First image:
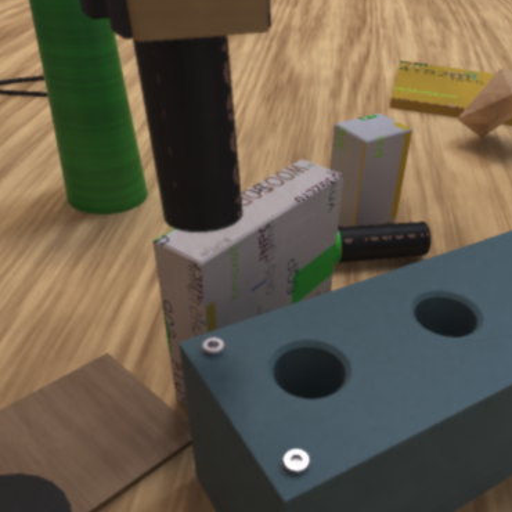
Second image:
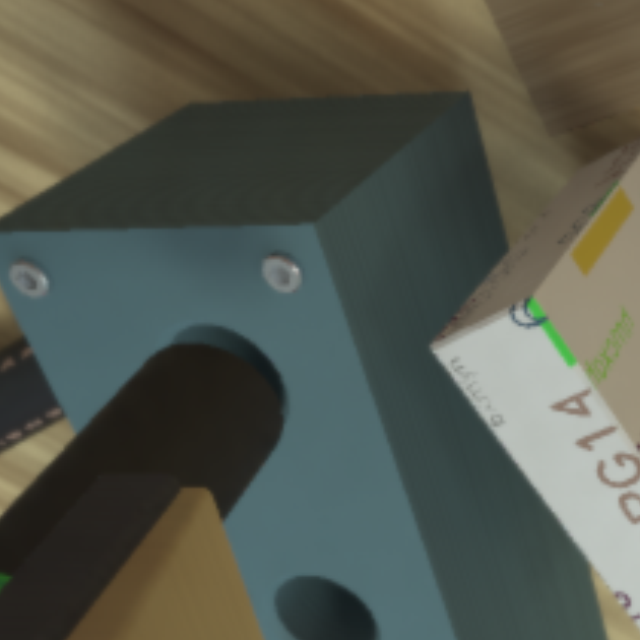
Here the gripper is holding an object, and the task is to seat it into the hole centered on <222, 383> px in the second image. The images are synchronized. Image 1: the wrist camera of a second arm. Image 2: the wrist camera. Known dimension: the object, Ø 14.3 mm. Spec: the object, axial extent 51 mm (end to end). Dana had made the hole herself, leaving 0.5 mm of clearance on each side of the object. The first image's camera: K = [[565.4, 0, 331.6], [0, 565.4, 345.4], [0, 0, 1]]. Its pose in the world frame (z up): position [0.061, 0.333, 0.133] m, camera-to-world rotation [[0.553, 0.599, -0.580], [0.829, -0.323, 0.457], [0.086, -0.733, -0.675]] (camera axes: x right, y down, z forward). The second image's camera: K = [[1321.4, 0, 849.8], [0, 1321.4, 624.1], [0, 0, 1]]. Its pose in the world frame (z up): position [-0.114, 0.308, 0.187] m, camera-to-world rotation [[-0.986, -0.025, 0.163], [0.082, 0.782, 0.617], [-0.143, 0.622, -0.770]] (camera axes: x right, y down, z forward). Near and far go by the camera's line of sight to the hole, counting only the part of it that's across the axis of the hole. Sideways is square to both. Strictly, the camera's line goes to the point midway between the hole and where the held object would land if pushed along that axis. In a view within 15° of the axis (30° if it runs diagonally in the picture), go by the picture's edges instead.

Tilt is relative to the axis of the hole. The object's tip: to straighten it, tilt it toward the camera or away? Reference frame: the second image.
Toward, by 6.0°.

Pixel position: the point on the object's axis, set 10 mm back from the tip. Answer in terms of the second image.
(172, 455)

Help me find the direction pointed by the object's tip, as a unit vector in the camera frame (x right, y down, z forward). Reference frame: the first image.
[-0.01, 0.80, 0.60]

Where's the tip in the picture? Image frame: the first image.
(204, 217)

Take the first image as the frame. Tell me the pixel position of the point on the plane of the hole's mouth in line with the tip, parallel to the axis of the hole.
(212, 331)

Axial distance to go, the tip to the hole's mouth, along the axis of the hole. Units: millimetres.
28.1 mm

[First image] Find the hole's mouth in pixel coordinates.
(310, 368)

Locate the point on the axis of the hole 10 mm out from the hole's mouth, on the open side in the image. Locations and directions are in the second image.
(180, 423)

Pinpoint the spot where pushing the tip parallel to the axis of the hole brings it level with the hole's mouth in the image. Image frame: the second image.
(334, 287)

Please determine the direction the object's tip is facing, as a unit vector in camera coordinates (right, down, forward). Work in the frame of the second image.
[0.02, -0.62, 0.79]

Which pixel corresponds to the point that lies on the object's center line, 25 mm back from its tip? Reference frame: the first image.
(185, 69)

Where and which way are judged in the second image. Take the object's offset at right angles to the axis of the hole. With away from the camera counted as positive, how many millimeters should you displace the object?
23.6 mm

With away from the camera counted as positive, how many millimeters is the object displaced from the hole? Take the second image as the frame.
-23.6 mm

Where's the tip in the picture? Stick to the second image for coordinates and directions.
(213, 404)

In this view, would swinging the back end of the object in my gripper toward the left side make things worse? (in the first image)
Yes

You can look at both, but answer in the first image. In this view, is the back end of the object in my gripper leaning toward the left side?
Yes
